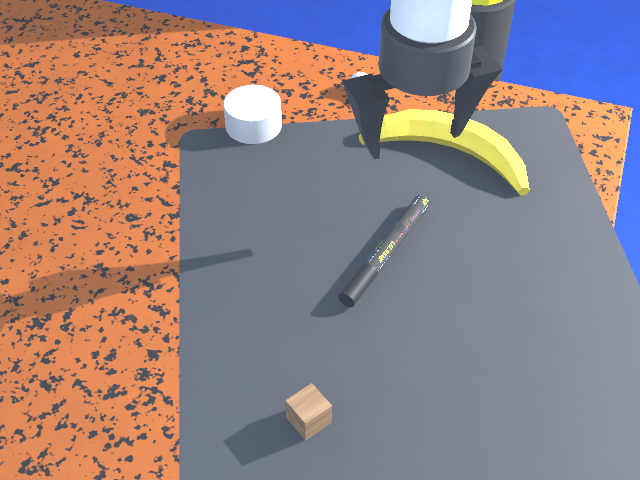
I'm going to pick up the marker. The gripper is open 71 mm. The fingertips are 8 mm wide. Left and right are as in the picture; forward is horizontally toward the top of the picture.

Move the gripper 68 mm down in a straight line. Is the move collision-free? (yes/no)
yes
